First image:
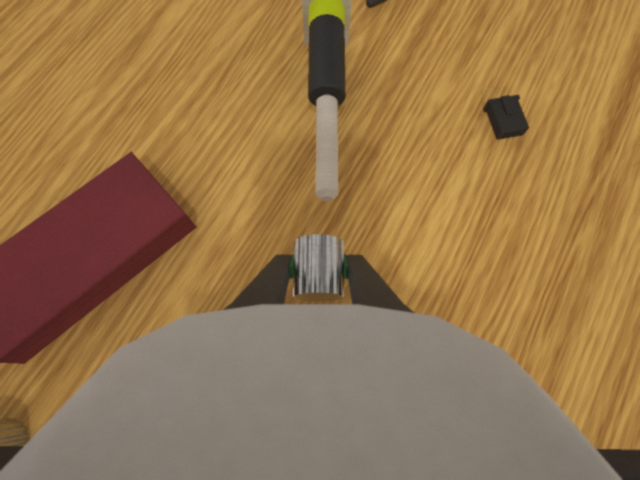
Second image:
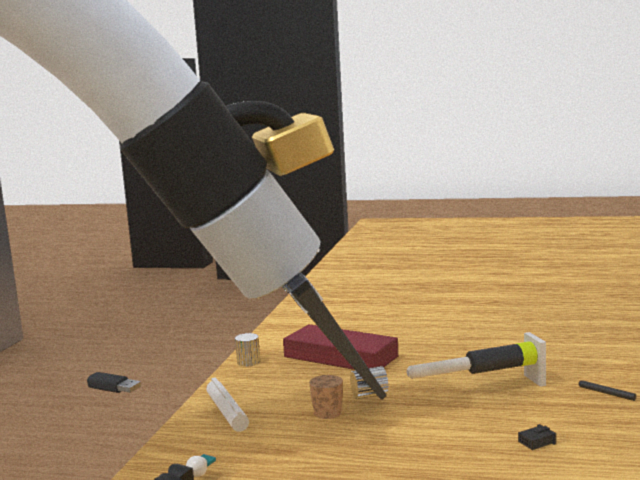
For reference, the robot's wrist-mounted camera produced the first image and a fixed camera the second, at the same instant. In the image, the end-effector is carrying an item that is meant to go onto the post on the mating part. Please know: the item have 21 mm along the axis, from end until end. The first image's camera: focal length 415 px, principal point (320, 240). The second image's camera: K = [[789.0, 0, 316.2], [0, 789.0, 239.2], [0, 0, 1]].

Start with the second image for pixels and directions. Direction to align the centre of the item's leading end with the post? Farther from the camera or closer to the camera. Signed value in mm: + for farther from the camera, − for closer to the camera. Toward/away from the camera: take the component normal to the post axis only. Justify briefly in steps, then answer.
The second image: leading end at (383, 380), post at (407, 372)
The first image: leading end at (318, 242), post at (326, 198)
Let g be the gap along the axis, d the offset away from the second image's camera, and s the offset downward in the second image
s ≈ 2.3 mm
In the second image it looks 16.6 mm out along the axis: 0.94 g + 0.33 d = 16.6
In the first image it looks -3.0 mm across the axis (right is positive): -0.92 d + 0.39 s = -3.0
Solving: g = 16.2 mm, d = 4.2 mm
Final answer: -4.2
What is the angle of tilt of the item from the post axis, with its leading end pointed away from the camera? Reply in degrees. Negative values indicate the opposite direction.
0
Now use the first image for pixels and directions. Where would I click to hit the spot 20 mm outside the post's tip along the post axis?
(327, 249)
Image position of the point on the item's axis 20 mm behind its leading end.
(318, 294)
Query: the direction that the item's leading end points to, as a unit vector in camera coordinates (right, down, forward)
[0.00, -0.95, 0.31]
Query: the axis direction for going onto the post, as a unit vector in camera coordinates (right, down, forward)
[0.00, -0.95, 0.31]
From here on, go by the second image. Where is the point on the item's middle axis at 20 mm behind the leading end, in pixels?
(355, 384)
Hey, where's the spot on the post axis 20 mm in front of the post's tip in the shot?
(379, 377)
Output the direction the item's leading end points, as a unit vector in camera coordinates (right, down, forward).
[0.96, -0.11, 0.24]
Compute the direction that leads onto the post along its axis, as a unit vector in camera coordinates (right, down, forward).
[0.96, -0.11, 0.24]
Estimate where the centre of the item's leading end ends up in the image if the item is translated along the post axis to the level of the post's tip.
(406, 376)
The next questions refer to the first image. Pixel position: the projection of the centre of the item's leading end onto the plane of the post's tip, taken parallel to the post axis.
(319, 202)
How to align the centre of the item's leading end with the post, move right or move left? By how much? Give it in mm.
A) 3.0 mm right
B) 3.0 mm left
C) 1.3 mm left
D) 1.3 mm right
A
